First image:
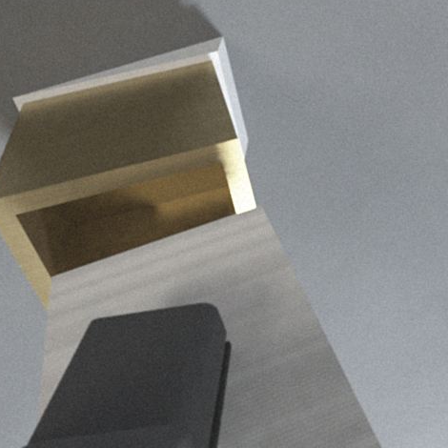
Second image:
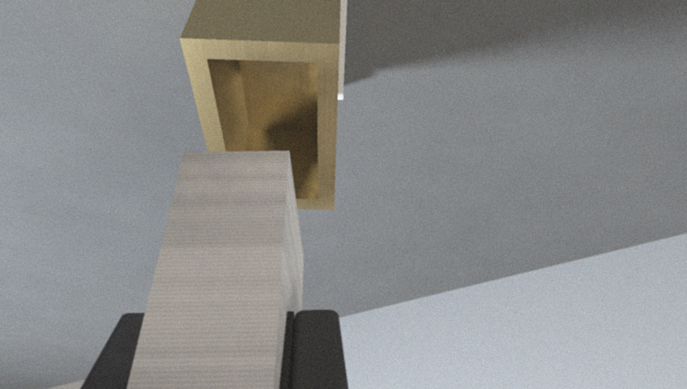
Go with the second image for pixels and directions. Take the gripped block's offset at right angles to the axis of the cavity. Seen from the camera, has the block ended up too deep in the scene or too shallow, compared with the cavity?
Too deep
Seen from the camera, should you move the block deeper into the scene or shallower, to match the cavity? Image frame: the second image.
Shallower
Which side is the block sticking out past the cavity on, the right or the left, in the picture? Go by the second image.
left
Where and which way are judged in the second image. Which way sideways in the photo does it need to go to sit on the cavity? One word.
right
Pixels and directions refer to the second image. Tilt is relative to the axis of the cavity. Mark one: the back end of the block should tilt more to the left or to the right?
left
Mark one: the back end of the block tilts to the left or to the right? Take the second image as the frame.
right
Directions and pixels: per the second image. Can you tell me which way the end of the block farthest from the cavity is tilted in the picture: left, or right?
Right
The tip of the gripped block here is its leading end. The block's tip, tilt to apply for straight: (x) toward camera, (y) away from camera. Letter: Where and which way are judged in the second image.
y
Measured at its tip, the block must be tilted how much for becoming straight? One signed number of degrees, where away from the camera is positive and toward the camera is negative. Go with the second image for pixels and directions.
+4°
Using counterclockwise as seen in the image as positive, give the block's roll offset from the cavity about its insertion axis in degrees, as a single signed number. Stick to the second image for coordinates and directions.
2
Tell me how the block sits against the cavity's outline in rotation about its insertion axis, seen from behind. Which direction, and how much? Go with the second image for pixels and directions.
Counterclockwise, 2 degrees
